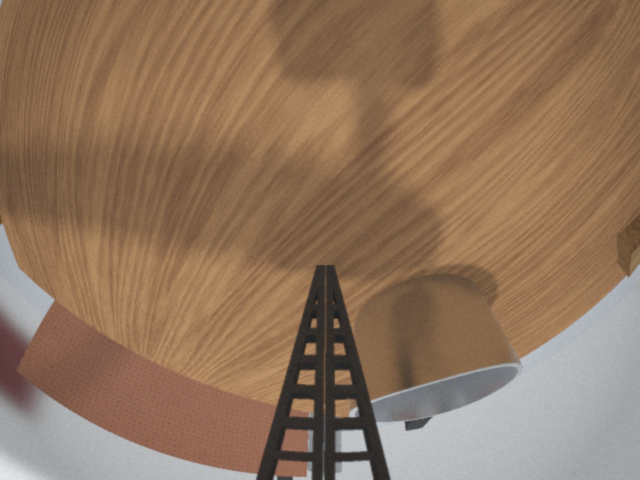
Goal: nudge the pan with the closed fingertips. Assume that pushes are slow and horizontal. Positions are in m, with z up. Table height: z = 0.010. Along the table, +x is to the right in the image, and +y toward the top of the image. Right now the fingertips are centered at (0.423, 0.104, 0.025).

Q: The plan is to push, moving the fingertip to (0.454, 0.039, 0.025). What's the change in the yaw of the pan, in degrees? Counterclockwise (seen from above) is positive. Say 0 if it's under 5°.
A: 13

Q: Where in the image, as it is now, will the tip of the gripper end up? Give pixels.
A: (368, 333)

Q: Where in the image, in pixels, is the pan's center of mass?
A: (426, 355)

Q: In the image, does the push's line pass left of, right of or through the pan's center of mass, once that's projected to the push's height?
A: Left of it

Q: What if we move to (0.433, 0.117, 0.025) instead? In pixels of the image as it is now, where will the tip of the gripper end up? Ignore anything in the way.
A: (348, 248)

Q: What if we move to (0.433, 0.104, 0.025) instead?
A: (346, 268)

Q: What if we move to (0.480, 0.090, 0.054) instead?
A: (439, 329)
